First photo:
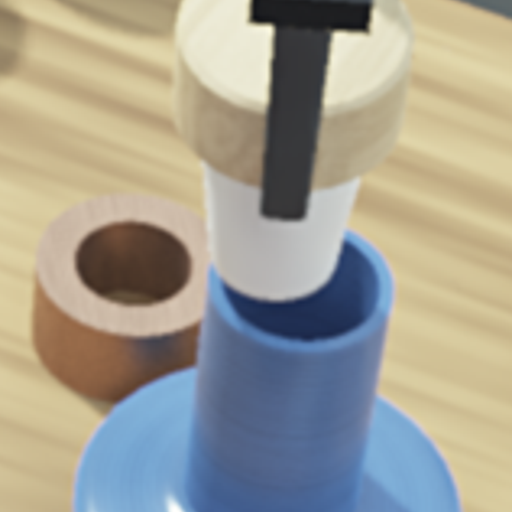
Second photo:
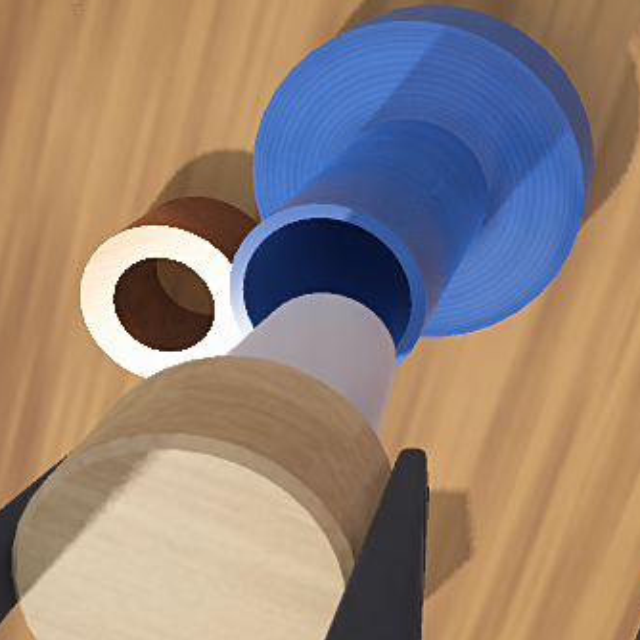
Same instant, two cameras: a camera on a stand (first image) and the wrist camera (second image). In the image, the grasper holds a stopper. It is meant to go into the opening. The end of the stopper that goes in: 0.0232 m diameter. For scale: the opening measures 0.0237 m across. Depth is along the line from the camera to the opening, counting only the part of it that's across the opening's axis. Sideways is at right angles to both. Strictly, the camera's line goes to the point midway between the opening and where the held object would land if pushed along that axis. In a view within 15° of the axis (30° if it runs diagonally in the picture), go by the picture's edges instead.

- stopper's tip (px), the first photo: (273, 252)
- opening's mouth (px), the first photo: (301, 283)
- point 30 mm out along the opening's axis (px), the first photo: (323, 131)
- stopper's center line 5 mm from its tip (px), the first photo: (275, 228)
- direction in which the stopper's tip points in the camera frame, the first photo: [-0.03, 0.57, 0.82]
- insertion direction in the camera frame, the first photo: [-0.06, 0.59, 0.80]
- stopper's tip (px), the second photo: (327, 356)
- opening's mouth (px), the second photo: (327, 297)
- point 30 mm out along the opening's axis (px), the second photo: (235, 411)
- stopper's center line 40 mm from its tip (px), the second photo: (199, 564)
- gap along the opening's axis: 7.8 mm
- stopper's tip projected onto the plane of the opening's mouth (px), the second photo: (346, 329)
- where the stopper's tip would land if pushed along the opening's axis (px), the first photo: (267, 290)
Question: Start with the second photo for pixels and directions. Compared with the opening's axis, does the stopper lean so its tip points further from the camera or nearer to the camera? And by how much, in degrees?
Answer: 0°
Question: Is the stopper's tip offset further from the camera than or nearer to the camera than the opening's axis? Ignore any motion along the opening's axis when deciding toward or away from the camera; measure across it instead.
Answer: further
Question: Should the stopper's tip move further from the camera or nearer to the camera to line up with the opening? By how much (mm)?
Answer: nearer, 2.4 mm
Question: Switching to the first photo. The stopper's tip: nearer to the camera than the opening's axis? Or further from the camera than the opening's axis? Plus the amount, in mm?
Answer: nearer, 2.5 mm
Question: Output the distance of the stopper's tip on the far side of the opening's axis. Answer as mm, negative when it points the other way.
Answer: -2.5
